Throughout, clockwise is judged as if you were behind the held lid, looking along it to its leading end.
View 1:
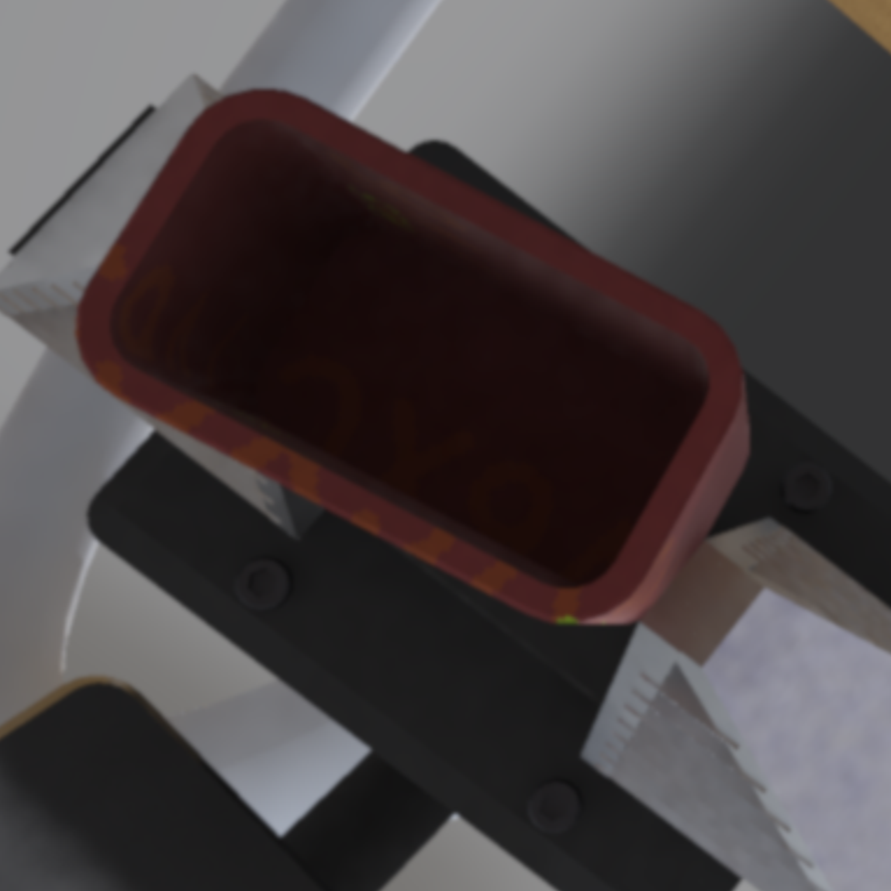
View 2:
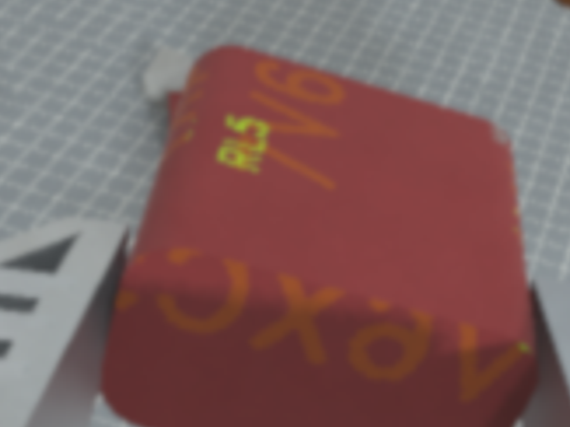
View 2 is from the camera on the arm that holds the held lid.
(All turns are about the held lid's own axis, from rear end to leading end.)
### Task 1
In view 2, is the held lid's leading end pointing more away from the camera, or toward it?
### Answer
away

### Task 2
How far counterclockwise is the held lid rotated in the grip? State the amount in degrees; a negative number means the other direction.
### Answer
-9.5

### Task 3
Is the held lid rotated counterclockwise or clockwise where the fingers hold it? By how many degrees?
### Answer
clockwise, 9.5 degrees
